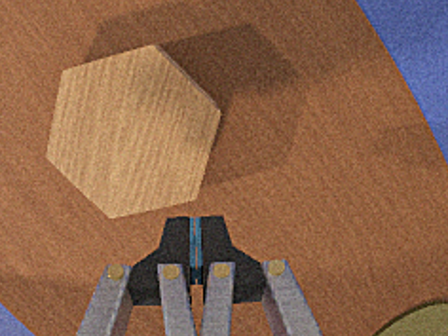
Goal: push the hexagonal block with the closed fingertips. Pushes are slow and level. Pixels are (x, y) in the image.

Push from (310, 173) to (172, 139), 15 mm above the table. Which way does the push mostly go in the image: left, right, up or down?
left

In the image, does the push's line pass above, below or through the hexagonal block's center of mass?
Through it

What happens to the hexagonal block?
It slides along with almost no turn.
